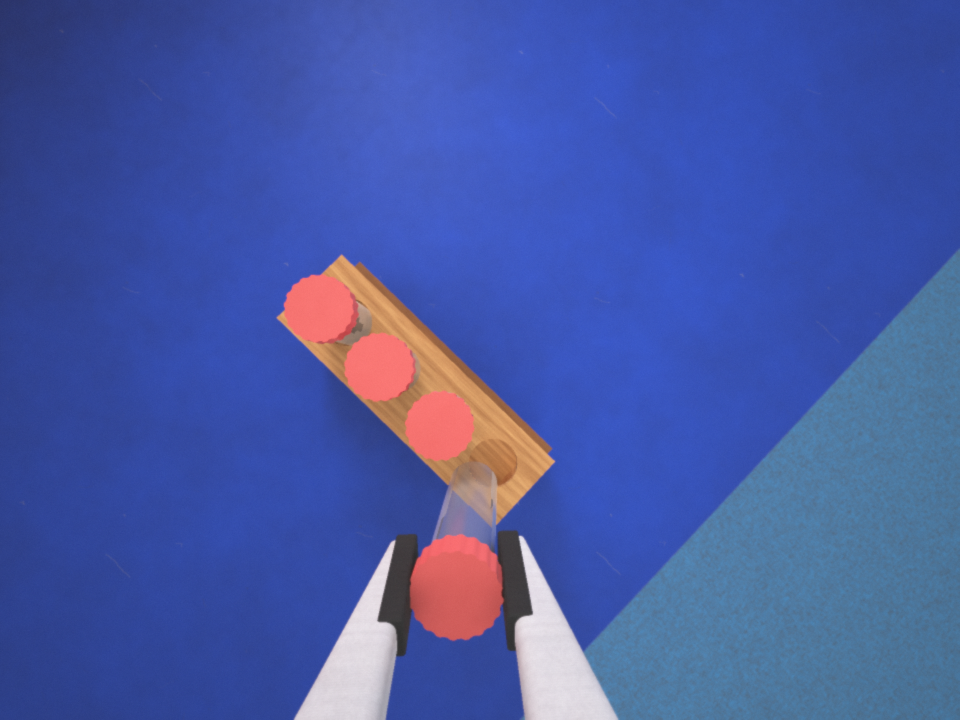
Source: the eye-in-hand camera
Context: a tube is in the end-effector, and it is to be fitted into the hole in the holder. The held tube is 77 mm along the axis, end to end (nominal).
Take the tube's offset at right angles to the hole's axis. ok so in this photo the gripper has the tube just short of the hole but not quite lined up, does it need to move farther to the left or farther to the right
farther to the right
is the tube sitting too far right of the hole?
no
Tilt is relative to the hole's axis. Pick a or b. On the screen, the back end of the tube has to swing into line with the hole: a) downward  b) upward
b
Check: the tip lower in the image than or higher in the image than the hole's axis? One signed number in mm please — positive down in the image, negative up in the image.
7
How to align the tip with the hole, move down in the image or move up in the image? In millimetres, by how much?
Up, 7 mm
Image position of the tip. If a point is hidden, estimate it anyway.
[473, 483]
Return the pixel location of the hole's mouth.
[493, 463]
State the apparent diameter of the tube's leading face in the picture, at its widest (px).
42 px
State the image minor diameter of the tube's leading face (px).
40 px
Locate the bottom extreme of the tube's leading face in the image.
[474, 503]
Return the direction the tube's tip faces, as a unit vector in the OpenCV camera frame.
[0.05, -0.10, 0.99]
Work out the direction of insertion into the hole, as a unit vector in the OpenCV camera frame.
[-0.04, 0.06, 1.00]
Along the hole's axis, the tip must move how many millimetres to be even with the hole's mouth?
Unclear from nearly end-on: roughly 0 to 21 mm. A side view would help.
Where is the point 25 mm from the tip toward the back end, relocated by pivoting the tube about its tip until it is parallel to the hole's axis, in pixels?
[475, 498]
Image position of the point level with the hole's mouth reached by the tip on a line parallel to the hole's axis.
[473, 477]
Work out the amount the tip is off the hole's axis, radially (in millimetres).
12 mm
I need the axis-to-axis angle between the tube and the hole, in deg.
11.1°
